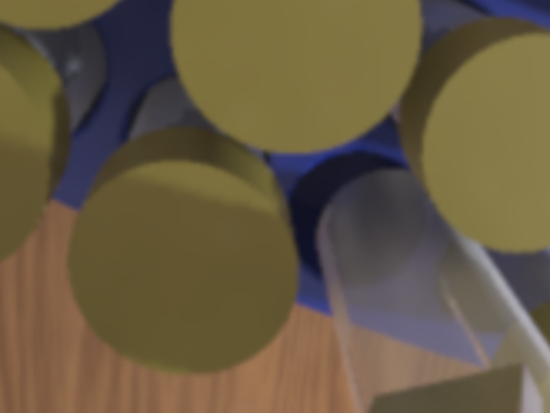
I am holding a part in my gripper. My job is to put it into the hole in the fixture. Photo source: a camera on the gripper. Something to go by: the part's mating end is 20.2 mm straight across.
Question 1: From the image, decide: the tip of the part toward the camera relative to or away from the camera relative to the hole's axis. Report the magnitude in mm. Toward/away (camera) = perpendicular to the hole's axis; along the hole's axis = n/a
2 mm toward

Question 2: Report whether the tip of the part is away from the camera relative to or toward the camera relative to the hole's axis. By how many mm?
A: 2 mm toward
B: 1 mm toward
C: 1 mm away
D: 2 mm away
A

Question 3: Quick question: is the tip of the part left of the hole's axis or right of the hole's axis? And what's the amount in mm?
3 mm right

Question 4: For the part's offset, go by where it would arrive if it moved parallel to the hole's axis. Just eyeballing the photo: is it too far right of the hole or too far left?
It's too far right.

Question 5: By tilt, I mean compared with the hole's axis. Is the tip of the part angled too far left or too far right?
Too far right

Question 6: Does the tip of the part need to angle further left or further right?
Further left
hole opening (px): [357, 220]
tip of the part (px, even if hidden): [388, 234]
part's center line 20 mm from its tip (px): [415, 299]
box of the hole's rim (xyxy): [285, 151, 427, 284]
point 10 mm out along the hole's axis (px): [367, 245]
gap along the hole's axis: 14 mm
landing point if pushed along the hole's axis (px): [371, 199]
